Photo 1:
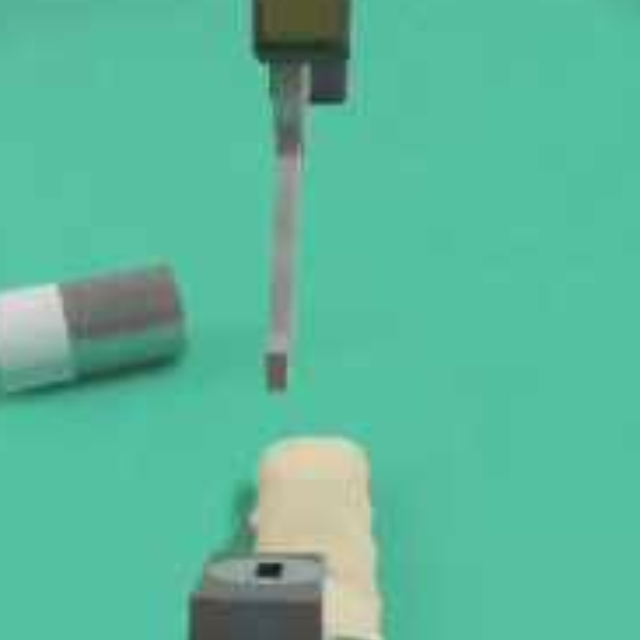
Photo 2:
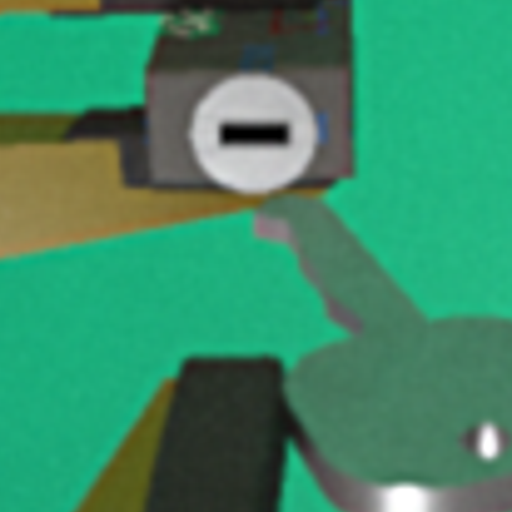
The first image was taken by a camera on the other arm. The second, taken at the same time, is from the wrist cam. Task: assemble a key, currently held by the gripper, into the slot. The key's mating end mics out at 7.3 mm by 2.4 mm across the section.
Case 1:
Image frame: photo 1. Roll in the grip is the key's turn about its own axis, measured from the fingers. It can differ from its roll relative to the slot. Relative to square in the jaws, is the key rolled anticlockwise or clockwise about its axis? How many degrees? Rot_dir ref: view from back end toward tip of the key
0 deg

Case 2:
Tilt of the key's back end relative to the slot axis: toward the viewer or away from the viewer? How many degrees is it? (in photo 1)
away, 20 deg

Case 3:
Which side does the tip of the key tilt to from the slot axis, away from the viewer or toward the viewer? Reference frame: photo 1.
toward

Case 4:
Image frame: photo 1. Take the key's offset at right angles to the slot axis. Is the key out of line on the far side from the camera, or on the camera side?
On the far side from the camera, 4 mm.

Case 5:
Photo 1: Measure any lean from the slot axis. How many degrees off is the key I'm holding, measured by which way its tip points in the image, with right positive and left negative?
-2°

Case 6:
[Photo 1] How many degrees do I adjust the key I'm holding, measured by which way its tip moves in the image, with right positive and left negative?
2°
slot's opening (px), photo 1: (269, 570)
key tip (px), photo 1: (276, 390)
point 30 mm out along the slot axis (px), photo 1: (272, 285)
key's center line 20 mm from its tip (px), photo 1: (284, 219)
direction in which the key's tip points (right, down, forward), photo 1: [-0.05, 0.96, -0.28]
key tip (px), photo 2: (280, 206)
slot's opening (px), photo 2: (254, 134)
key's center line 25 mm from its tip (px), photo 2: (370, 318)
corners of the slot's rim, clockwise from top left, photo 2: (217, 123), (289, 120), (290, 145), (218, 147)
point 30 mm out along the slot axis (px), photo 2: (235, 252)
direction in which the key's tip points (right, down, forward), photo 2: [-0.38, -0.24, 0.89]
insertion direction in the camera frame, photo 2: [-0.03, -0.24, 0.97]
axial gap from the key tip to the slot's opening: 19 mm
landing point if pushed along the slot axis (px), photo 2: (287, 136)
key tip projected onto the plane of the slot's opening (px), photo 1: (274, 564)

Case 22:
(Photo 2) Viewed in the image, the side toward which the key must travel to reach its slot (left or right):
Left
